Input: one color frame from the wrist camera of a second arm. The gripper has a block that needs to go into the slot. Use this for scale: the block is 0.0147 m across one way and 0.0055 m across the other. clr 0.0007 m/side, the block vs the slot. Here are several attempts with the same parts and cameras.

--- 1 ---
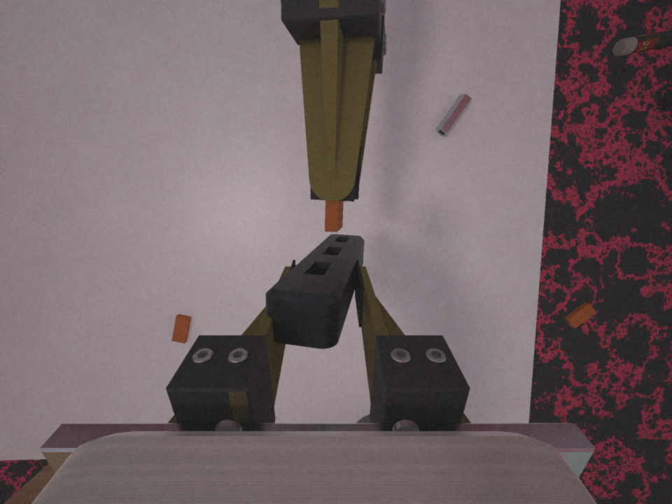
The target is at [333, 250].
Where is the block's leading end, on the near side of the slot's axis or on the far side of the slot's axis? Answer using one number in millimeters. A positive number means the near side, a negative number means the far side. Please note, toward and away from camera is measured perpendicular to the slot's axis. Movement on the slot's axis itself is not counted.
0.0
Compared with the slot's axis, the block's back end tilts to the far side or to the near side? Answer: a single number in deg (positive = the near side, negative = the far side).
0
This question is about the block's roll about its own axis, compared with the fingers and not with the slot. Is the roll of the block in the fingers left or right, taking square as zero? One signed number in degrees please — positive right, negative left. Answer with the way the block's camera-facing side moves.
0
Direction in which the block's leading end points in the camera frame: [-0.03, 0.97, 0.24]

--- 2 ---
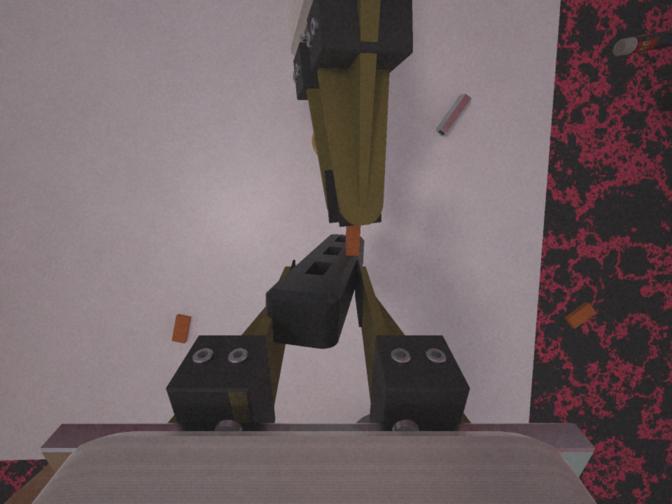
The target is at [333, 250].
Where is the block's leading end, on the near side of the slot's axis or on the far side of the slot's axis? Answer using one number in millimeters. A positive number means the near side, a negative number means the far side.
1.2
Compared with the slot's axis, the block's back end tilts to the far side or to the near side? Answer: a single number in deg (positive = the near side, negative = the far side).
0
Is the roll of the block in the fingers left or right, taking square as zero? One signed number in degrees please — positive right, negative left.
-16
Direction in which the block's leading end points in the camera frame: [-0.03, 0.97, 0.24]

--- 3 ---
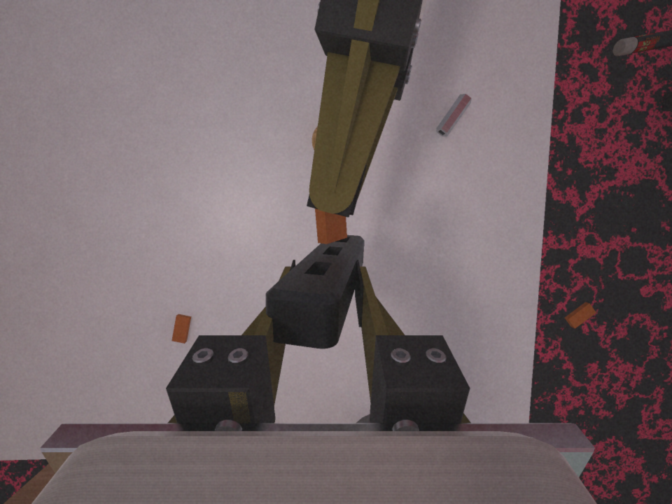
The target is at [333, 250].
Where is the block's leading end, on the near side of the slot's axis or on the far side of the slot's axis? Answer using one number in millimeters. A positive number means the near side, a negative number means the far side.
-0.4
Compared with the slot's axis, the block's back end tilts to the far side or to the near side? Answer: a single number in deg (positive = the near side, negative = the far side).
0
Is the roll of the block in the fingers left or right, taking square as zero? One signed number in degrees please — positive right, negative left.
-29
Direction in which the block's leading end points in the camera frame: [0.07, 0.97, 0.24]

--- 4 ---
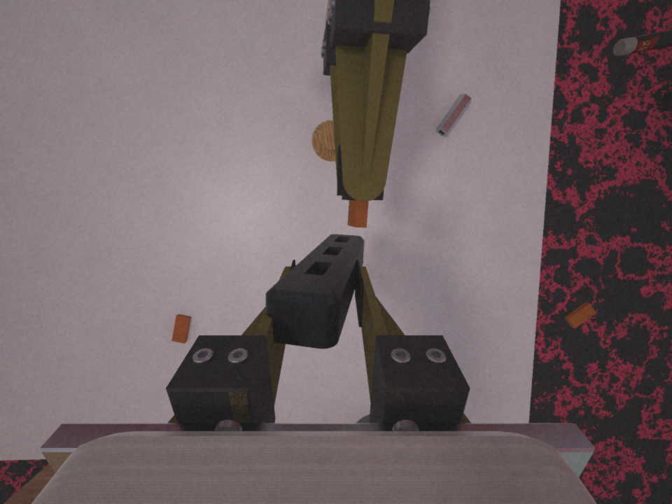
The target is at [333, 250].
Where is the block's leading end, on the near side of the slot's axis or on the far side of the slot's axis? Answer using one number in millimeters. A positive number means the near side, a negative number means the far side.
-7.7
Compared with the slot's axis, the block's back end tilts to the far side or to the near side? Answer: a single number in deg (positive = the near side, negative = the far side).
-6
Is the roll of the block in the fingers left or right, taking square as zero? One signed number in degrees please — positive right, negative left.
3
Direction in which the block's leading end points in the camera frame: [-0.06, 0.99, 0.14]

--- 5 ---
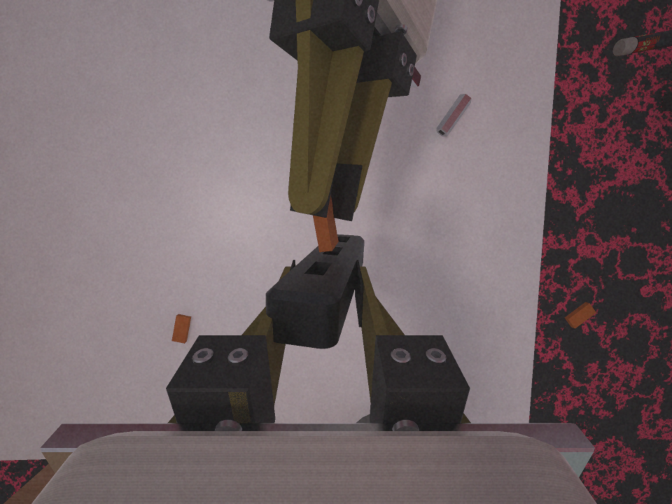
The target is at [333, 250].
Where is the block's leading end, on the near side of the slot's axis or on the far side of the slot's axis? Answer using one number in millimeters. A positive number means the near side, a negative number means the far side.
6.8
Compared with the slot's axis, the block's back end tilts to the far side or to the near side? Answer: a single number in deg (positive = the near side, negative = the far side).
1
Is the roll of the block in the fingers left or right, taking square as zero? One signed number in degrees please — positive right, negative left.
23
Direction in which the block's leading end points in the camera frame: [0.16, 0.95, 0.25]

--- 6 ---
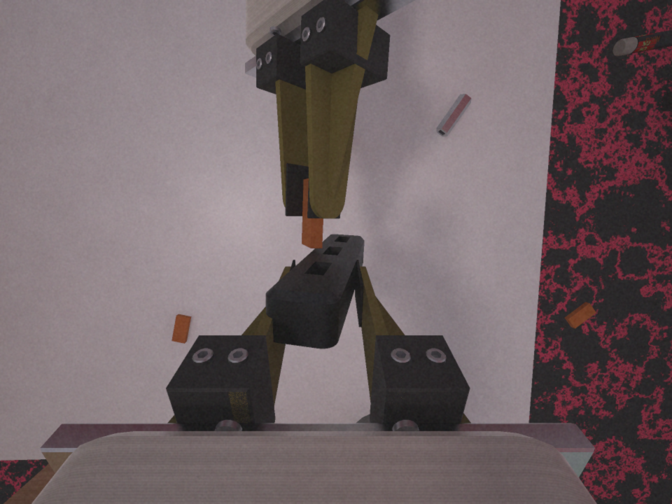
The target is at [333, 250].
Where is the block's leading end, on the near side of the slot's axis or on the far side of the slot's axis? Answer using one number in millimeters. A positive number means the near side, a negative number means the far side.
-2.7
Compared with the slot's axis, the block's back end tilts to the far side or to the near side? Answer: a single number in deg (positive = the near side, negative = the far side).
-5
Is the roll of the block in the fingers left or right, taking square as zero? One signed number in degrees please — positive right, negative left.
-22
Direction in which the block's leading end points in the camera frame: [-0.05, 0.99, 0.15]
